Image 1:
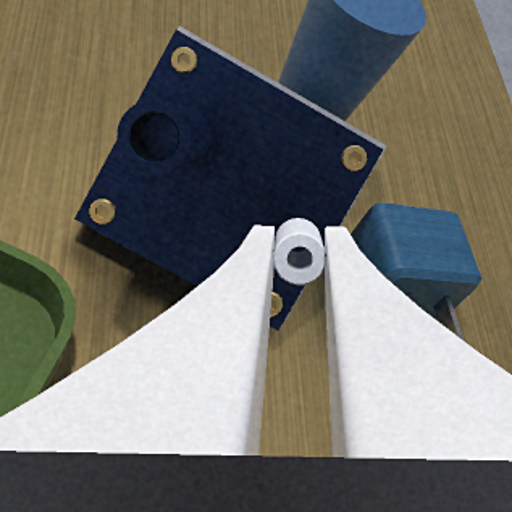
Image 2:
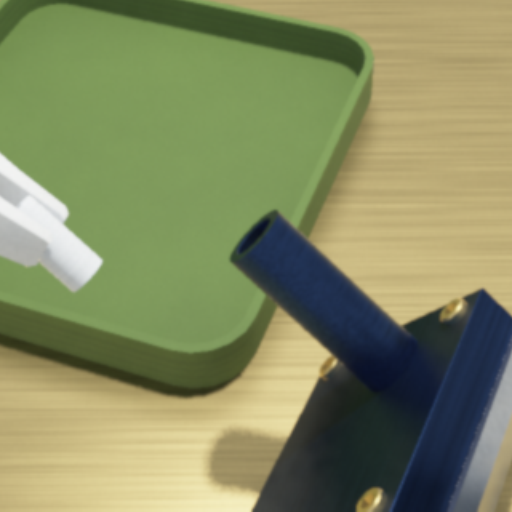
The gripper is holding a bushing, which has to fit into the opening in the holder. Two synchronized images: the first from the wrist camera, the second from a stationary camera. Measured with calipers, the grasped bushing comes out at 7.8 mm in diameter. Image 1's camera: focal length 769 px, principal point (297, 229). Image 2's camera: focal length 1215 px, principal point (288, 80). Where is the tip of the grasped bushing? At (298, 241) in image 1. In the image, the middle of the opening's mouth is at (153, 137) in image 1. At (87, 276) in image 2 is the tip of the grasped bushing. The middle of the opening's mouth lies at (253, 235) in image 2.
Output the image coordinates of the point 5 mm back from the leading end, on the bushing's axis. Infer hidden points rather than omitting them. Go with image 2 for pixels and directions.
(67, 258)
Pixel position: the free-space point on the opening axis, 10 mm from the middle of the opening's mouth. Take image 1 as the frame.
(144, 137)
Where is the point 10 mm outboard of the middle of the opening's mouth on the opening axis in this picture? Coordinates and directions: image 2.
(218, 203)
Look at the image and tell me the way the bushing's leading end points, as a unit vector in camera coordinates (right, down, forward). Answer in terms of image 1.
[-0.01, -0.13, 0.99]
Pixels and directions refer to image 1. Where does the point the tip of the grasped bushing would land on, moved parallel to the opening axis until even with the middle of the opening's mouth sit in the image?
(296, 224)
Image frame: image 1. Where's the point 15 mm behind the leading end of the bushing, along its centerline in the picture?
(299, 255)
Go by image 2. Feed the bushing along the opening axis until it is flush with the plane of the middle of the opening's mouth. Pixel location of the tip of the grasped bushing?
(176, 355)
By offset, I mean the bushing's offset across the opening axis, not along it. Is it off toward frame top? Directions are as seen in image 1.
No
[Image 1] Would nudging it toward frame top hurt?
No
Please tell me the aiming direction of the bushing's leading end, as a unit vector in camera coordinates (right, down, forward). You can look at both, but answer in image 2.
[0.71, 0.68, 0.16]
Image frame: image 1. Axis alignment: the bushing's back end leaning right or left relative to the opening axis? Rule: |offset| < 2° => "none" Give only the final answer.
none
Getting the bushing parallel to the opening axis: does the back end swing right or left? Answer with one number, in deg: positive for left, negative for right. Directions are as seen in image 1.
0
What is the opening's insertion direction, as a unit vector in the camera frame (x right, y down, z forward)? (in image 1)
[-0.01, -0.13, 0.99]
